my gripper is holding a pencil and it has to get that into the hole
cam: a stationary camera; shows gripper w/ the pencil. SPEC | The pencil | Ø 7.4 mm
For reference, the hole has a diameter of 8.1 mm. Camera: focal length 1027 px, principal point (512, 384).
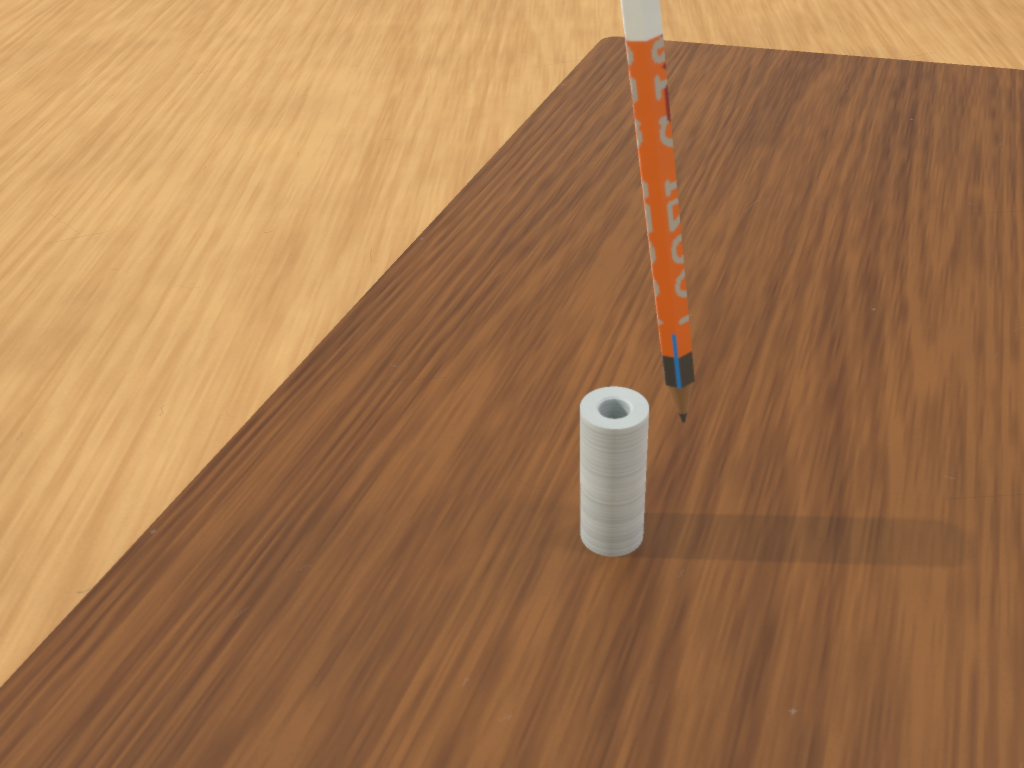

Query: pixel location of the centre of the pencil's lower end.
(683, 421)

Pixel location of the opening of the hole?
(614, 407)

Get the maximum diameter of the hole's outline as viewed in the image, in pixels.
33

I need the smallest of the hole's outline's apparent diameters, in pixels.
20

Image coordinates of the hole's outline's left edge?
(598, 406)

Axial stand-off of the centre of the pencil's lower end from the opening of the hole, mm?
7.6 mm

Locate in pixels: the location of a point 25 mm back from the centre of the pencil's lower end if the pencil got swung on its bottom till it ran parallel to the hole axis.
(690, 331)

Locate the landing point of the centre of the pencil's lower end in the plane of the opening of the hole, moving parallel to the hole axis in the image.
(681, 446)

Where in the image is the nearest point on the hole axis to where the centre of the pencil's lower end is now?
(614, 382)

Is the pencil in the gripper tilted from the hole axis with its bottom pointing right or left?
Right

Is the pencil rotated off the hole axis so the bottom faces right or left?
Right

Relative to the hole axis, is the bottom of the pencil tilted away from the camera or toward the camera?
Away

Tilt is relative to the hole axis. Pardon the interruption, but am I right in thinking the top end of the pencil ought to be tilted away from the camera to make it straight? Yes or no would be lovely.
Yes

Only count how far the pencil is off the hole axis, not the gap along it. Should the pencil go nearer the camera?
No

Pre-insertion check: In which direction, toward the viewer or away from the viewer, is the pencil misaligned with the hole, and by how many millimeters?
Toward the viewer, 13.8 mm
